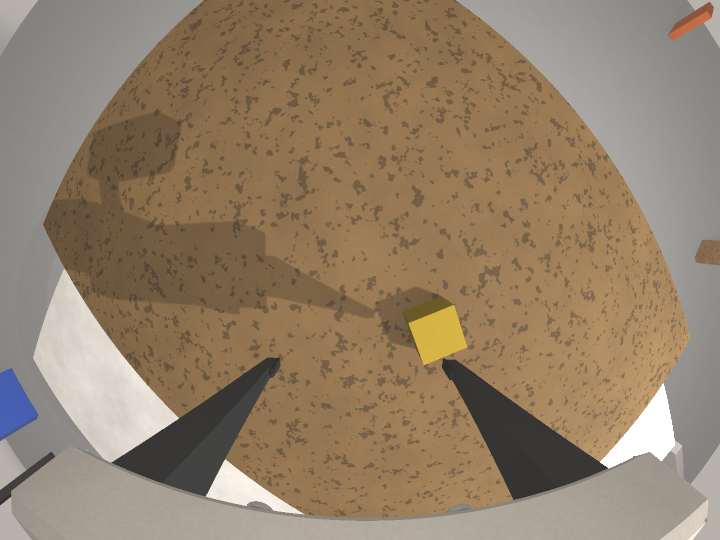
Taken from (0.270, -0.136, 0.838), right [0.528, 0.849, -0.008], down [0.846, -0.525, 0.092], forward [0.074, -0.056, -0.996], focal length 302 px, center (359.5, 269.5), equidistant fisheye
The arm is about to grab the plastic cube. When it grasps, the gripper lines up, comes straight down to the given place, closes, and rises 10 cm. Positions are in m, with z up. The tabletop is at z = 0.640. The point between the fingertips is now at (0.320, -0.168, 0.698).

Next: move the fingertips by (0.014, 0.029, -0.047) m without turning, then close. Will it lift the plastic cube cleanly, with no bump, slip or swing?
Yes.

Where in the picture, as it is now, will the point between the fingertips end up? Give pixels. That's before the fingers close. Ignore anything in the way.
(411, 330)

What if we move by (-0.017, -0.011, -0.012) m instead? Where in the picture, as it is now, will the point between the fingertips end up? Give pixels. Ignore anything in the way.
(327, 340)
